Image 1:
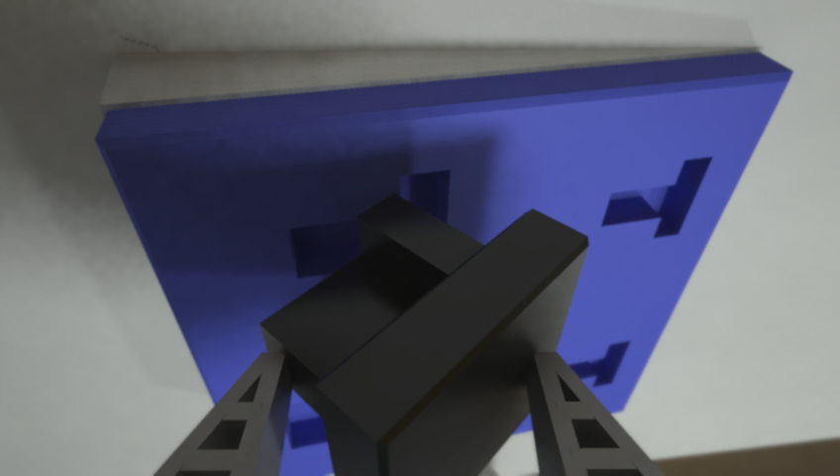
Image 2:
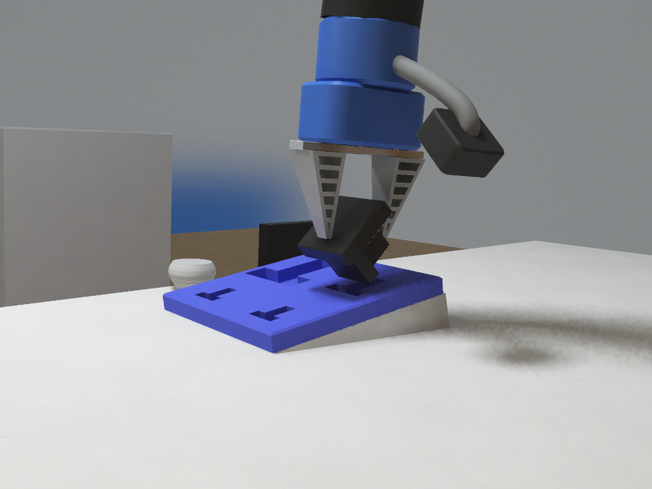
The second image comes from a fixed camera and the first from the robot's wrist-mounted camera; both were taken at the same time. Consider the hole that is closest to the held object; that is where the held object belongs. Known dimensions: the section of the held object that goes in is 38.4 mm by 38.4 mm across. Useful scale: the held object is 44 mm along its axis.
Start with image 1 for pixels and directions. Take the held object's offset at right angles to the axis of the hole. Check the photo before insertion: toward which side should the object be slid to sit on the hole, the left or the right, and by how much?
The right, 11.0 mm

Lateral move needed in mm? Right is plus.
11.0 mm

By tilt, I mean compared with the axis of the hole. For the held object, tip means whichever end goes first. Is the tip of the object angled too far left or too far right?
Too far left

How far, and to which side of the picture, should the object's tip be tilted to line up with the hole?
35° to the right

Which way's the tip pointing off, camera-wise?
Toward the camera.
